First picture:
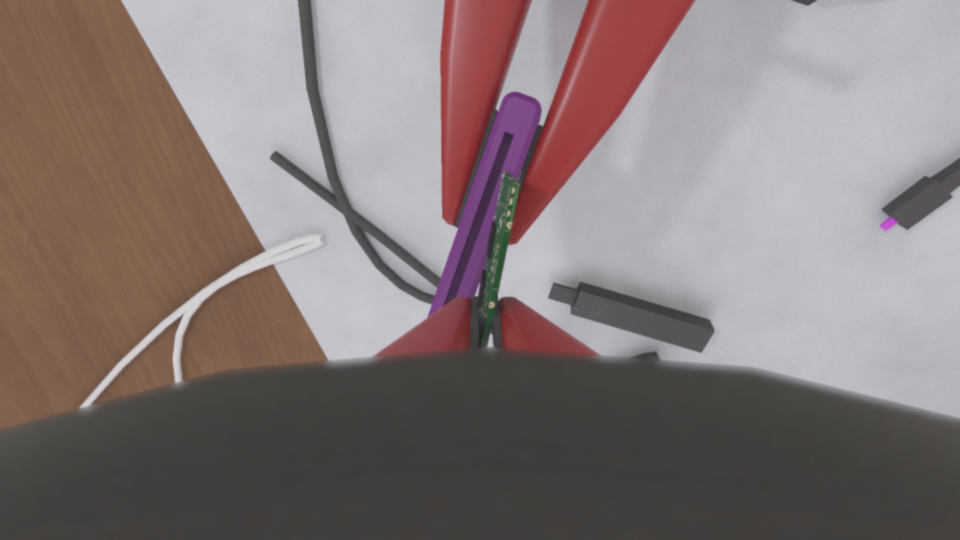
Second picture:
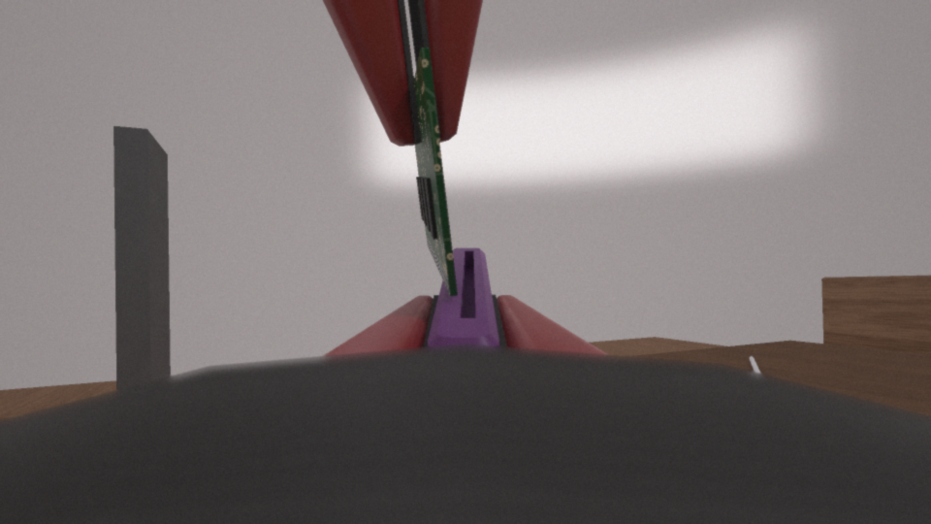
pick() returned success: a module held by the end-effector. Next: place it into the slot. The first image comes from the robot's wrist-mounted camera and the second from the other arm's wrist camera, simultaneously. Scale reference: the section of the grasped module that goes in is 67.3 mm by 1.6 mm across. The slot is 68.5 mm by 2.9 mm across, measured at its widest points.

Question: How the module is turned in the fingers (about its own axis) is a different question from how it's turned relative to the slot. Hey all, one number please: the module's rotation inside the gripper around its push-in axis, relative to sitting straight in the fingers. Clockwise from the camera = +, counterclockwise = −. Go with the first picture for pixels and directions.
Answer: 11°

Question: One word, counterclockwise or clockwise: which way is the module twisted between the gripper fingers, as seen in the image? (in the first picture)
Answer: clockwise

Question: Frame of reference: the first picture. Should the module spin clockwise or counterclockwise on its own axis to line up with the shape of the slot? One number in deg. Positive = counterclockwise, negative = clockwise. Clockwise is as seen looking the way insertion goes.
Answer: -9

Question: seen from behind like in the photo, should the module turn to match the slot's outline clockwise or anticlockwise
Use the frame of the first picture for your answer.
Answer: clockwise

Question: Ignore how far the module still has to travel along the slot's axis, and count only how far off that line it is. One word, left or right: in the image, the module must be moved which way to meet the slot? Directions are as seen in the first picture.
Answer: left

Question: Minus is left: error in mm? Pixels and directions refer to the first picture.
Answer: 5 mm

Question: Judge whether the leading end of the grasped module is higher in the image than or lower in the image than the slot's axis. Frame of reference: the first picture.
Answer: Lower

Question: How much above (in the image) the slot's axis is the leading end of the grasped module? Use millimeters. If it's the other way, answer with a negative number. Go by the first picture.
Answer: -11

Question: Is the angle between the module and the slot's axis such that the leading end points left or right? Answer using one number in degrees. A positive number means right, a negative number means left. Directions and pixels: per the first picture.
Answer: -6

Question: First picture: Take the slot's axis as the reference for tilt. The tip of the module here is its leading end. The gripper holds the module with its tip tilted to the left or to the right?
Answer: The tip is tilted to the left.

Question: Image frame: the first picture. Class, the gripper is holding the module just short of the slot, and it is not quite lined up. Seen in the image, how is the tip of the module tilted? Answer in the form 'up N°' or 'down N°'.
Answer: up 2°

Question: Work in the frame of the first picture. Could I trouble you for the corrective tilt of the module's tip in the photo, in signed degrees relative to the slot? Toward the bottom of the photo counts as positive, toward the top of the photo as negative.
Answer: +2°
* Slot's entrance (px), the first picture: (470, 243)
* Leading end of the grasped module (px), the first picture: (484, 280)
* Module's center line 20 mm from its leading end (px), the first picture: (484, 301)
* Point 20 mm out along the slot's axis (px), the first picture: (460, 256)
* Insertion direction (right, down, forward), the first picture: [0.11, -0.25, 0.96]
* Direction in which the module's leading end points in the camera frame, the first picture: [0.02, -0.29, 0.96]
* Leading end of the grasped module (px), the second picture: (438, 264)
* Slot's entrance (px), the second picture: (468, 274)
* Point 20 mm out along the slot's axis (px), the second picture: (468, 194)
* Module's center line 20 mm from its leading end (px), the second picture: (429, 190)
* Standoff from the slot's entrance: 1 mm
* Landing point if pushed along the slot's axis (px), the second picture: (438, 267)
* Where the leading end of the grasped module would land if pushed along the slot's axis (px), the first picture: (485, 280)

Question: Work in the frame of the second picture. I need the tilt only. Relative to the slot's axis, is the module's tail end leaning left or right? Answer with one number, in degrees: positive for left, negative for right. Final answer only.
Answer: 6

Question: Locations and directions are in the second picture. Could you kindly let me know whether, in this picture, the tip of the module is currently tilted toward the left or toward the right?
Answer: The tip is tilted toward the right.
